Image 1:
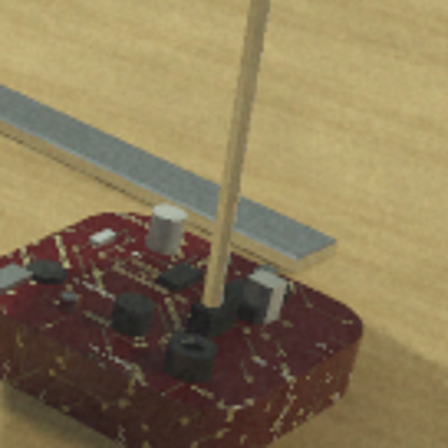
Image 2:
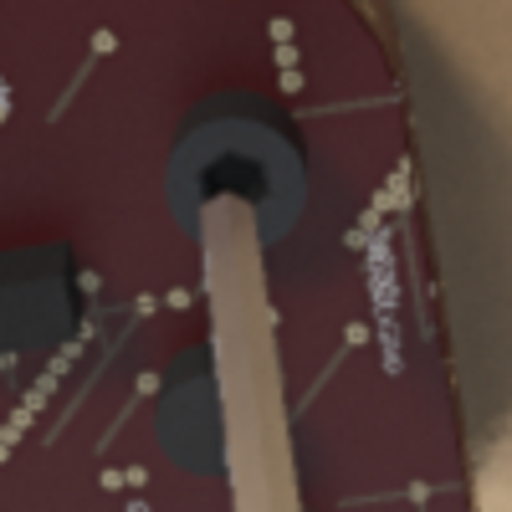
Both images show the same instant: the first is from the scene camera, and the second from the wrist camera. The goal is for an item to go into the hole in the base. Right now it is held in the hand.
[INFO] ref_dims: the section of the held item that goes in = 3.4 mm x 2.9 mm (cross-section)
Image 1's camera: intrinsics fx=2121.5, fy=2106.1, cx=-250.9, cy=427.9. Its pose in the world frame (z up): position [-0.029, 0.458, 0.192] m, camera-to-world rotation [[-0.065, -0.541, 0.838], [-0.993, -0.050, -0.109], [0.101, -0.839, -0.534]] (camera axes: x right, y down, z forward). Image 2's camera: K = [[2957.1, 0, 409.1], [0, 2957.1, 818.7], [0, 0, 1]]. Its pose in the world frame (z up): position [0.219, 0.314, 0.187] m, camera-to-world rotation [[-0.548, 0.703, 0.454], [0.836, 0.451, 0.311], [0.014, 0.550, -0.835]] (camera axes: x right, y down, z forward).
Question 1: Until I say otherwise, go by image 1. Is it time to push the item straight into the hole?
Not yet. Tilt the item's tail end 4° to the right and 3° further from the camera, pivoting on its tip. Twist it 9° anticlockwise, as seen from its tail end. Move the item 1 mm to the left and 1 mm further from the camera. Then push it straight in.
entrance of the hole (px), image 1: x=193, y=345
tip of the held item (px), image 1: x=211, y=304
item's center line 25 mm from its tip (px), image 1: x=232, y=172
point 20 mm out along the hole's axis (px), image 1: x=218, y=242
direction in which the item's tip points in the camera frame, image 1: [-0.01, 0.82, 0.57]
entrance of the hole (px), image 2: x=235, y=186
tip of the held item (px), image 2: x=226, y=219
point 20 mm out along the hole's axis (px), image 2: x=222, y=324
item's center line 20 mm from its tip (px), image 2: x=248, y=375
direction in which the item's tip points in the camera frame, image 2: [-0.11, -0.57, 0.82]
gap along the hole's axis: 9 mm
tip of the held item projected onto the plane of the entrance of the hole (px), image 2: x=232, y=162
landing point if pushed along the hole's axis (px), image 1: x=200, y=349
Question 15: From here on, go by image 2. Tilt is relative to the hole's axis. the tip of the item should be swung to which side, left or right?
right
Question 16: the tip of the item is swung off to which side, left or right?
left
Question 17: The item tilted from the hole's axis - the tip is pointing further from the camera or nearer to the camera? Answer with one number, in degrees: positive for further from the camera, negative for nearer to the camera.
-1
